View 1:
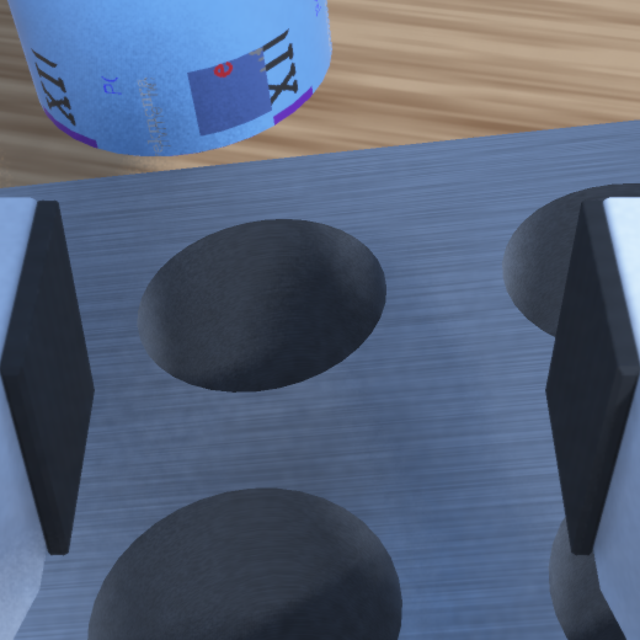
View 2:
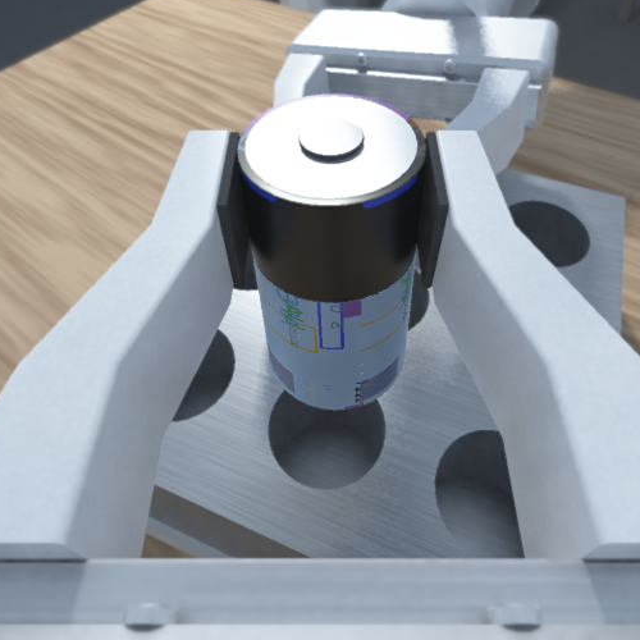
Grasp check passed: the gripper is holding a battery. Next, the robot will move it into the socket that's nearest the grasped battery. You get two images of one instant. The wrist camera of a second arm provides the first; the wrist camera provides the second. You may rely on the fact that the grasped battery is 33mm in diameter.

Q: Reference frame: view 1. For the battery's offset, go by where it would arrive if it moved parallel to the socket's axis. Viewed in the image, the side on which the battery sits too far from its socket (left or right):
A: Left
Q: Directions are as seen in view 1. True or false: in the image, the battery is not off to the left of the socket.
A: False
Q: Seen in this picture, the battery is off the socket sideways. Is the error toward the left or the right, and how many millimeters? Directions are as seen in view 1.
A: Toward the left, 2.5 mm
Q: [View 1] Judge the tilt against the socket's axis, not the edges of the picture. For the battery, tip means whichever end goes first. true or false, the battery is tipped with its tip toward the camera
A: false
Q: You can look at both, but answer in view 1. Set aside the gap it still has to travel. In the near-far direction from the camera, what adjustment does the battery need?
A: Move it farther from the camera.
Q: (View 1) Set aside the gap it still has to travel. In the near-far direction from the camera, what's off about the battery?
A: It's too near the camera.
